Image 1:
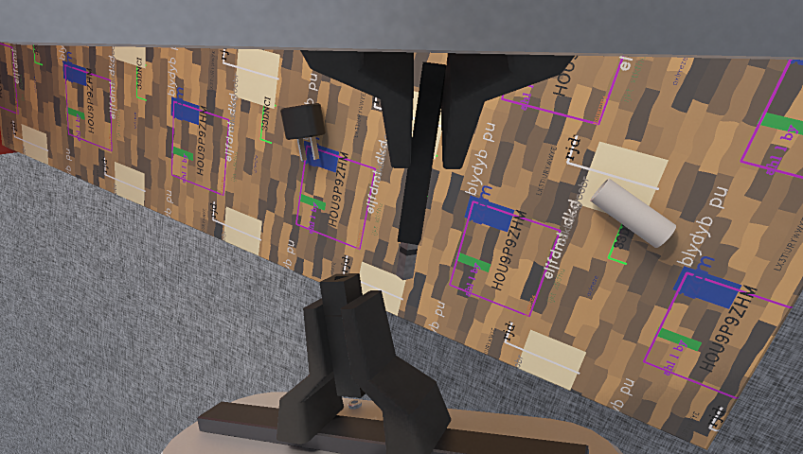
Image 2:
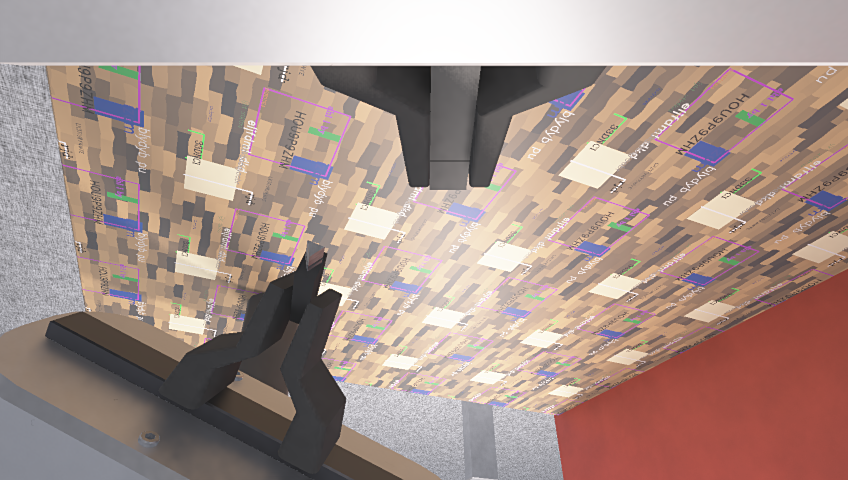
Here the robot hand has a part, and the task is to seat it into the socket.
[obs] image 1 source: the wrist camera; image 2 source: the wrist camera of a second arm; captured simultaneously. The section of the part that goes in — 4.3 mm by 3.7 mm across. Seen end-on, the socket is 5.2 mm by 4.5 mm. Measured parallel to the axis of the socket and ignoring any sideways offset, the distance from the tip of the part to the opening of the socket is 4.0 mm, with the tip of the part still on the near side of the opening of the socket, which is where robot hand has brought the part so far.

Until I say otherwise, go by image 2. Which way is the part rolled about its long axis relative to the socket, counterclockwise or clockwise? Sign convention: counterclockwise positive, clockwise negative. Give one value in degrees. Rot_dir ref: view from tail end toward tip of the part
18
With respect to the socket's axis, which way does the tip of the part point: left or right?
right
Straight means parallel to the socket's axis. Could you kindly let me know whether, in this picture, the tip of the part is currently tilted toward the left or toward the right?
The tip is tilted toward the right.
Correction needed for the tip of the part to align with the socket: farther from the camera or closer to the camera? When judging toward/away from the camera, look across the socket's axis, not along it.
farther
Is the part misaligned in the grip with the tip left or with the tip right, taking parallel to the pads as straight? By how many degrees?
7° right
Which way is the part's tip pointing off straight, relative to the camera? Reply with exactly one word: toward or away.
toward
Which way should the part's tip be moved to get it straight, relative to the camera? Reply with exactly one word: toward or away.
away
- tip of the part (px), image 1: (403, 278)
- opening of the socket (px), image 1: (339, 277)
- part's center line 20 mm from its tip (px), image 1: (416, 196)
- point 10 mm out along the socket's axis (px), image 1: (334, 245)
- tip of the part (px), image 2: (314, 247)
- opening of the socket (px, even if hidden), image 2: (447, 173)
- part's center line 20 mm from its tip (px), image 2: (308, 278)
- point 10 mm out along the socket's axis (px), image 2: (445, 198)
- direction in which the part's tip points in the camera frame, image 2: [0.25, -0.41, -0.88]
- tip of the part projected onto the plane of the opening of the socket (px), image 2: (310, 238)
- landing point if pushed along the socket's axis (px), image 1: (406, 294)
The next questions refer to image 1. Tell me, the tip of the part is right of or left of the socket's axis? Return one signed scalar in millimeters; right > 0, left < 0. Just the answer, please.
16.9
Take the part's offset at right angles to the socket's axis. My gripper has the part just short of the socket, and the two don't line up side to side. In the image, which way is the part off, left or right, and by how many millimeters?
Right, 16.9 mm
